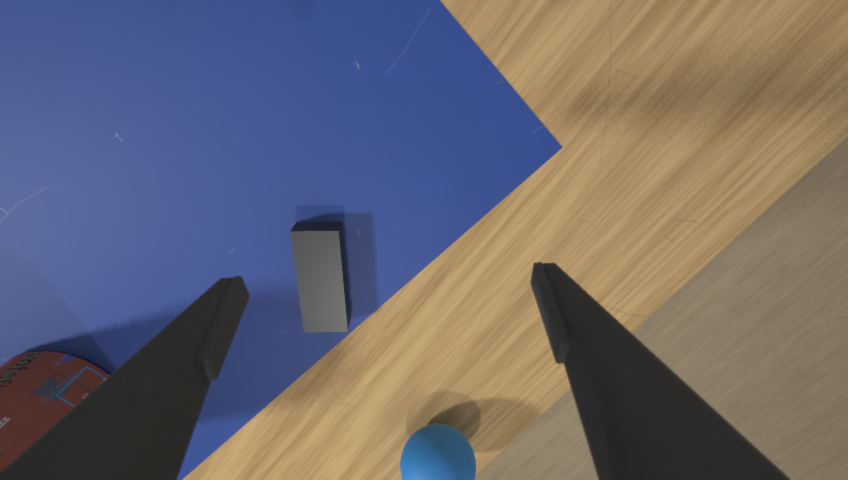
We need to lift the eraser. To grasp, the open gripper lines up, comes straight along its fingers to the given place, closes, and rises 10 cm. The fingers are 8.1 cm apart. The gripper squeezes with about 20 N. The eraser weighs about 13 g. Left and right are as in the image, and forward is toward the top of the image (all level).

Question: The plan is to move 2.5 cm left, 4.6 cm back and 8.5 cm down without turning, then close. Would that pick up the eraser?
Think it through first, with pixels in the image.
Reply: Open fingertips: (271, 282) and (430, 275)
Their height above the table: 0.6 cm
Way in: clear.
The fingers overlap it by 0.7 cm from their tips.
Width at the pads: 2.2 cm
Once gripped, the pads press on it head-on.
Weight: about 13 g
Center of mass: (322, 278)
The pads can hold that.
Answer: Yes.

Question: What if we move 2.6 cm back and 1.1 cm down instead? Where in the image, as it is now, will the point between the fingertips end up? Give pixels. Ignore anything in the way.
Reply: (393, 332)

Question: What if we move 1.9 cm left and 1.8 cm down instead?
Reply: (333, 252)

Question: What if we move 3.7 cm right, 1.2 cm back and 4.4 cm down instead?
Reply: (490, 251)

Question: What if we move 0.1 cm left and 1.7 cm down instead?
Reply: (387, 254)
